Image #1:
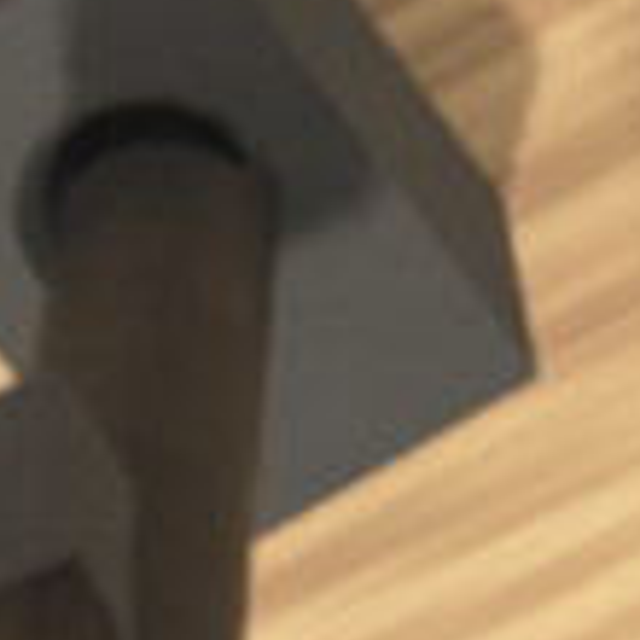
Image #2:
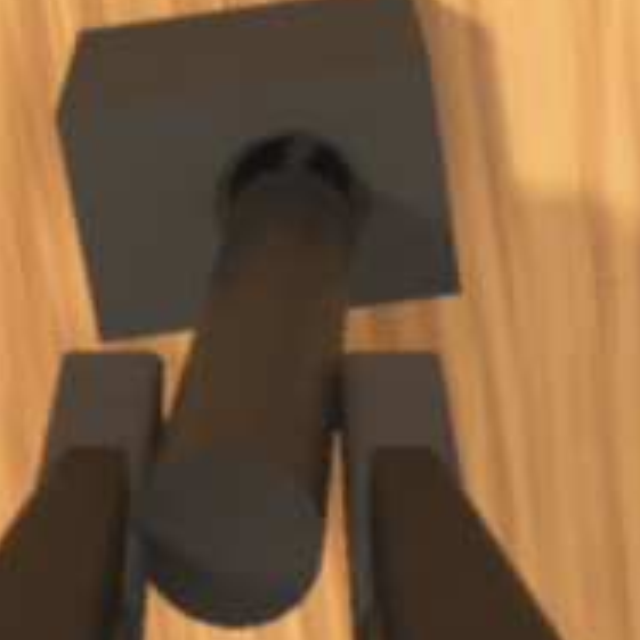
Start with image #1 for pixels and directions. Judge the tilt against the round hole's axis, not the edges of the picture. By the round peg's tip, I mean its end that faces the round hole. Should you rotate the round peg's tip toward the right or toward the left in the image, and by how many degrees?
Toward the left, 3°
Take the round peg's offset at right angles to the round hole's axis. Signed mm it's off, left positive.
-1 mm
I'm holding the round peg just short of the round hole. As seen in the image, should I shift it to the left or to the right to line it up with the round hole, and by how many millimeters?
To the left, 1 mm
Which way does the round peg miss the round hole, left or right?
right
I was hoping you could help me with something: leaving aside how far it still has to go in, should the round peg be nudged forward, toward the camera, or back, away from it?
back
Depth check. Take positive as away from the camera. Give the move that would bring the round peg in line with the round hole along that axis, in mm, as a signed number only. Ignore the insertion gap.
+1
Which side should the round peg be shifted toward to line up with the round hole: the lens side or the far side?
the far side
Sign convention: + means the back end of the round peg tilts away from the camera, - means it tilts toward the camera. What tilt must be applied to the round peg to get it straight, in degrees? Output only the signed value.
-9
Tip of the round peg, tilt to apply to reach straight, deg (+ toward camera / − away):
-9°
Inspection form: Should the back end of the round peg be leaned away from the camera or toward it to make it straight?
The back end should be leaned 9° toward the camera.
